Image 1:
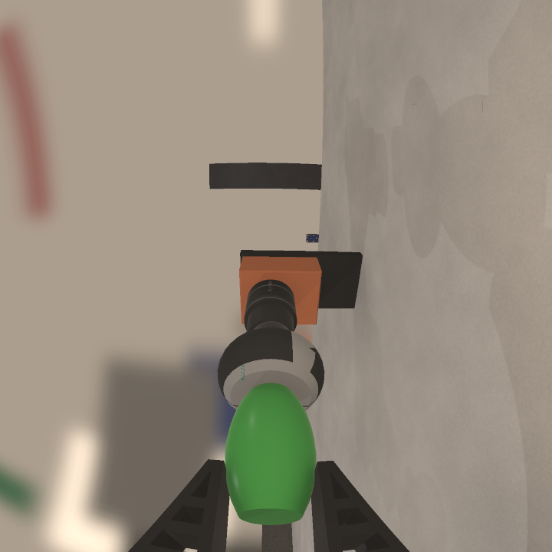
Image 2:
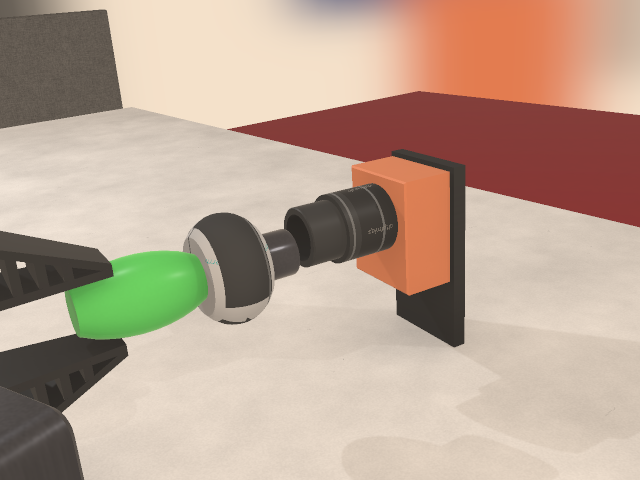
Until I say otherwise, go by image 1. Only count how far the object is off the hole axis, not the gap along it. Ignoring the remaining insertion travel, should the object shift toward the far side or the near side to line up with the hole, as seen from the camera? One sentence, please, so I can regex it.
It should shift toward the far side.

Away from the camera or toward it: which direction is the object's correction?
Away from the camera.

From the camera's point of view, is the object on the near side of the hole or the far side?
The near side.
